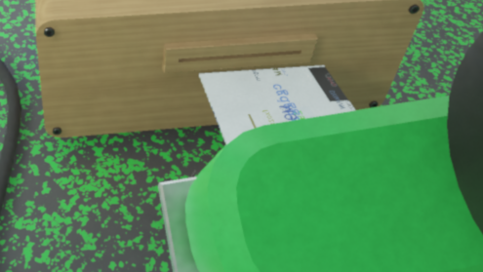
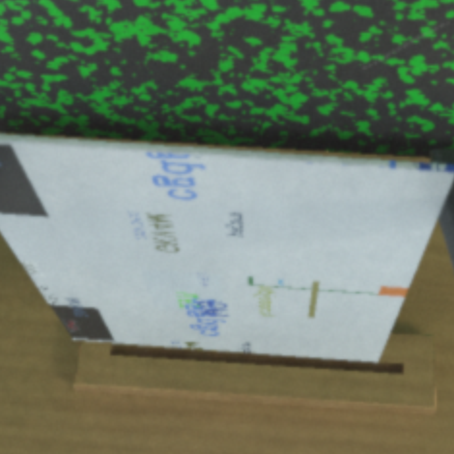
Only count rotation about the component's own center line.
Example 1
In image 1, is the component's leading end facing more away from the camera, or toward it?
Away
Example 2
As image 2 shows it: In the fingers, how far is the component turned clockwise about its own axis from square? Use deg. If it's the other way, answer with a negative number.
6.2
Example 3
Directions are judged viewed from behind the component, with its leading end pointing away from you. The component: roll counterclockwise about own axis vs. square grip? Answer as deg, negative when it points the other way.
-6.2
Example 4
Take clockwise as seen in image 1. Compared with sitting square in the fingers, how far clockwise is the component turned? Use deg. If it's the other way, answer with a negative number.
6.2
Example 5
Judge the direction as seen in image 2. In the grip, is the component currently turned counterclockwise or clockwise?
Clockwise
